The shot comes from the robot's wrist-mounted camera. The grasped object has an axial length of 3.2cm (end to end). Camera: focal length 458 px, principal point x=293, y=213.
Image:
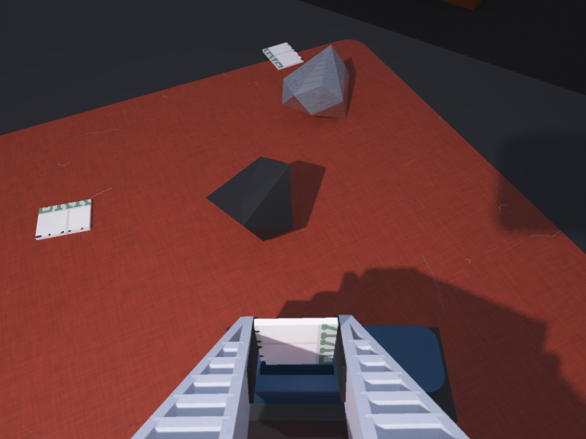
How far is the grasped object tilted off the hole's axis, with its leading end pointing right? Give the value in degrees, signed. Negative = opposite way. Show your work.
Leading end at x=296, y=361
30 mm back along its center line: x=296, y=324
If it were straight, that would be at x=296, y=323
The difference has a component of 0.0 px right
At about 3.45 px/mm, that's 0.0 / 3.45 = 0.0 mm
Its tail end leans asin(0.0 / 30) = 0° that way
Answer: 0
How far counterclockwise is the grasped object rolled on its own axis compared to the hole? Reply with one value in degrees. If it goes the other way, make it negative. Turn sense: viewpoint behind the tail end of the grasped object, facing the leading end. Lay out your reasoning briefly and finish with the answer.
Across its leading end, its midline runs from x=261, y=361 to x=331, y=360
Matched to the hole, that would run from x=261, y=361 to x=331, y=361
So it's rolled about 1° counterclockwise
Answer: 1
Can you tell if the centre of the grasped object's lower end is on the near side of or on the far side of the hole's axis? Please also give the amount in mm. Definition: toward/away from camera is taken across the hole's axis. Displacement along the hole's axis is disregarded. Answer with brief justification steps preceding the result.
Leading end at x=296, y=361, hole at x=297, y=369
Gap along the axis ≈ 3.1 mm
Pushed straight in, it lands at x=296, y=364
Its miss has a component of 5.1 px to the far side
Scale that way ≈ 2.87 px/mm
Offset = 5.1 / 2.87 = 1.8 mm
Answer: 1.8 mm to the far side
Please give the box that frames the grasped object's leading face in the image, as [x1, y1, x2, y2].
[261, 357, 332, 364]
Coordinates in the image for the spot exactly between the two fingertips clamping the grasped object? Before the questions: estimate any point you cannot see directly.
x=296, y=332
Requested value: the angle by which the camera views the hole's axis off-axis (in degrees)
20
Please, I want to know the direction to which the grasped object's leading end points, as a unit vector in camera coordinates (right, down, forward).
[0.01, 0.62, 0.79]
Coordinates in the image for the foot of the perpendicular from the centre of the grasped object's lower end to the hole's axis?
x=296, y=366
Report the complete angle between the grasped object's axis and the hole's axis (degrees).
1
